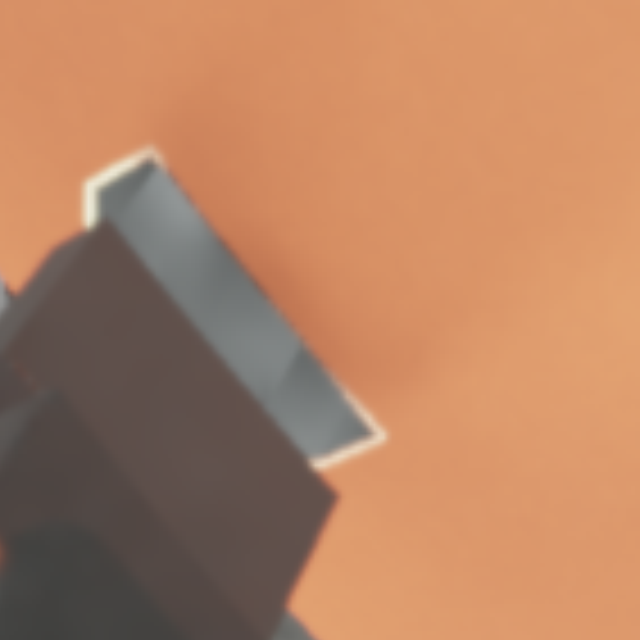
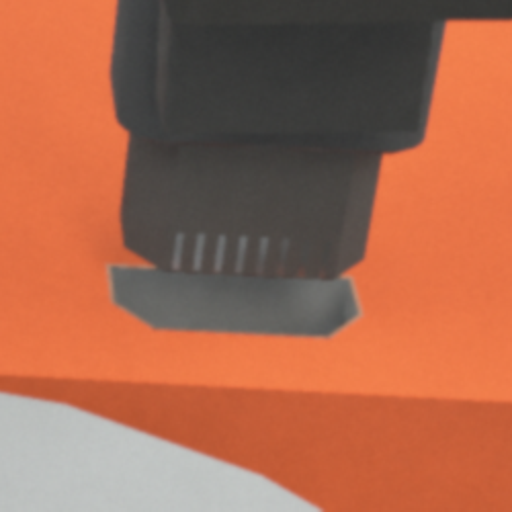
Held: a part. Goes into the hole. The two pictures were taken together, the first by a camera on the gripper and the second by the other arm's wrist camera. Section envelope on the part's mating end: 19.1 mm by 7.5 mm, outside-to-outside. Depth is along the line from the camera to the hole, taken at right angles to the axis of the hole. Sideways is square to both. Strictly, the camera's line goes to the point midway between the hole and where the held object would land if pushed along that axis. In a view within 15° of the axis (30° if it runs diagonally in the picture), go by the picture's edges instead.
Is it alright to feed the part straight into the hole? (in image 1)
Yes. It's lined up and straight, so slide it straight in.
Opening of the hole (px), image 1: (216, 324)
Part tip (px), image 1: (179, 381)
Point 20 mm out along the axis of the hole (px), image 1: (64, 567)
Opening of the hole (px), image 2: (235, 302)
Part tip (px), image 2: (242, 250)
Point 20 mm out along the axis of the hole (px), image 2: (264, 94)
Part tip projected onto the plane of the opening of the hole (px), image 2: (234, 302)
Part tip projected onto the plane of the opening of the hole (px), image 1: (216, 324)
